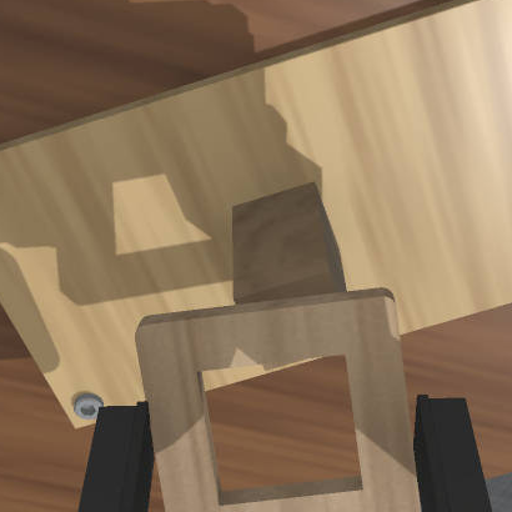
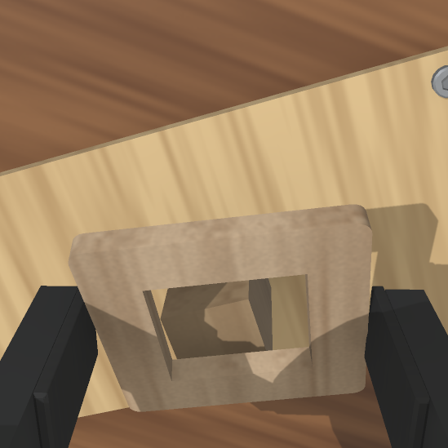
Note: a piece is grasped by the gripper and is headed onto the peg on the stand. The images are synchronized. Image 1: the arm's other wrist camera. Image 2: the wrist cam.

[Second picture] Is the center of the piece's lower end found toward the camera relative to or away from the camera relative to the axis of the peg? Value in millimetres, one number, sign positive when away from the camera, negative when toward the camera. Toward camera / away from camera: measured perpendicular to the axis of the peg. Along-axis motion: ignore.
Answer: -13.3
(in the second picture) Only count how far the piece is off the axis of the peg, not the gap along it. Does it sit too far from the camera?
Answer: No.
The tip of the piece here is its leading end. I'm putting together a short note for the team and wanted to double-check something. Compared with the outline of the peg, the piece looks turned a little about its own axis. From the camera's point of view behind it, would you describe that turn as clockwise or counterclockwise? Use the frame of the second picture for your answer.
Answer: Clockwise
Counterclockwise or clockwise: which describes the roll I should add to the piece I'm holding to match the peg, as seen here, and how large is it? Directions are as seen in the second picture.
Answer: Counterclockwise, 10°.
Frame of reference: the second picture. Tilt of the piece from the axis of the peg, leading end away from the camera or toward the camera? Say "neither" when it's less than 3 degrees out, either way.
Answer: toward
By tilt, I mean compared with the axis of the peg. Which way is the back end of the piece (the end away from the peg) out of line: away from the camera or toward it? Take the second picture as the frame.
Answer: Away from the camera
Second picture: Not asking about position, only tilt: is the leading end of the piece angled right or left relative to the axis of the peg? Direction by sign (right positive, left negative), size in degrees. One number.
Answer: -6
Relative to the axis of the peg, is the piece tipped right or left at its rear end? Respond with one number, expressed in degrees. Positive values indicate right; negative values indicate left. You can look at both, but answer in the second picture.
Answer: +6
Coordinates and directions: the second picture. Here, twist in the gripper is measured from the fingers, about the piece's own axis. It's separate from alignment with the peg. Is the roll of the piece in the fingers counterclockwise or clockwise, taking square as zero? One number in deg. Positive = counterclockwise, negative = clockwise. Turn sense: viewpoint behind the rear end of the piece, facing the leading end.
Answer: +7
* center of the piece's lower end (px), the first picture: [281, 418]
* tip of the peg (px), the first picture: [296, 322]
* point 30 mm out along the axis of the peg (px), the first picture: [310, 465]
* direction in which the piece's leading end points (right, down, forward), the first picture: [0.01, -0.20, 0.98]
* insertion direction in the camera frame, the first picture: [-0.07, -0.47, 0.88]
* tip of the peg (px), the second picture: [217, 345]
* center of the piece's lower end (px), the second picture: [232, 310]
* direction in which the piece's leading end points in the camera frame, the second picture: [-0.02, -0.66, 0.75]
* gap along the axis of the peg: 7.9 mm
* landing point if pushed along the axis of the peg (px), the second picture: [234, 283]
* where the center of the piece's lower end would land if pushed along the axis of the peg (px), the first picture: [279, 384]
